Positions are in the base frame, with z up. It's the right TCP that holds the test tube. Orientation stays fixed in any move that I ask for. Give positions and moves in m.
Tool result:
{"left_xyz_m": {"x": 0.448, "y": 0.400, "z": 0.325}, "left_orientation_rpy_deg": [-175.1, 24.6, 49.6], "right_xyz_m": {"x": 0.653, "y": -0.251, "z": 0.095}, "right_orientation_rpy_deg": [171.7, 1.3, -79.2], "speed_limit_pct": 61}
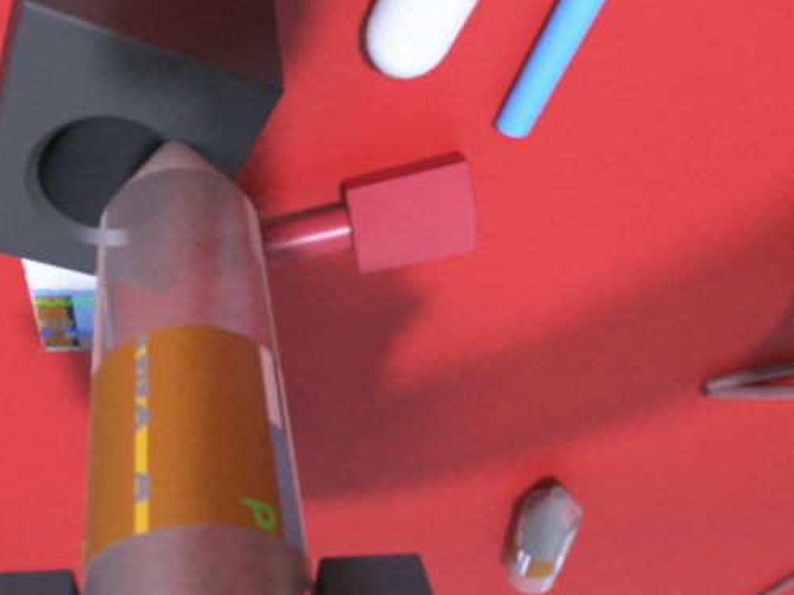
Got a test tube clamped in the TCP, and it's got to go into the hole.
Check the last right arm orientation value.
[171.7, 1.3, -79.2]
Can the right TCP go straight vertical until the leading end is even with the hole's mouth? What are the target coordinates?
{"x": 0.653, "y": -0.251, "z": 0.093}
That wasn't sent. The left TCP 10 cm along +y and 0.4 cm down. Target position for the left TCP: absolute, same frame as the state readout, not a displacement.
{"x": 0.448, "y": 0.500, "z": 0.321}
